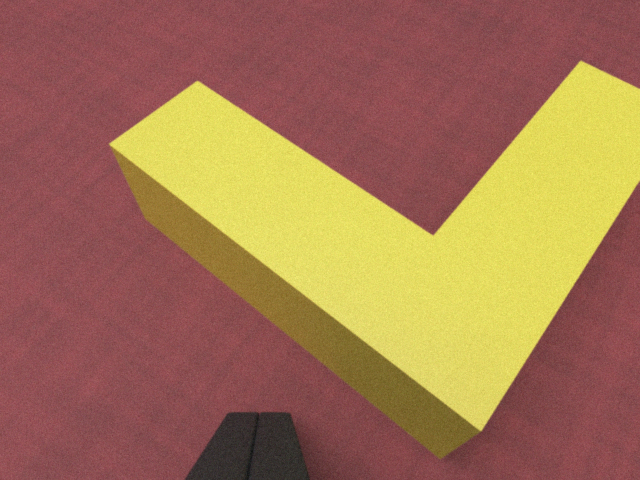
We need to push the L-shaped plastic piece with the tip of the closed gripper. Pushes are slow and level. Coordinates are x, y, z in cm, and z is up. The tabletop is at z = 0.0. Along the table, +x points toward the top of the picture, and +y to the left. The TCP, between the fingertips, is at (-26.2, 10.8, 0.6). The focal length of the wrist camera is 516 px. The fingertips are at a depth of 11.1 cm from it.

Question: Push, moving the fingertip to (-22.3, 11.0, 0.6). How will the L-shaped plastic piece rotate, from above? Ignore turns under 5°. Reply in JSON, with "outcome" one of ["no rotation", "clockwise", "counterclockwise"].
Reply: {"outcome": "clockwise"}
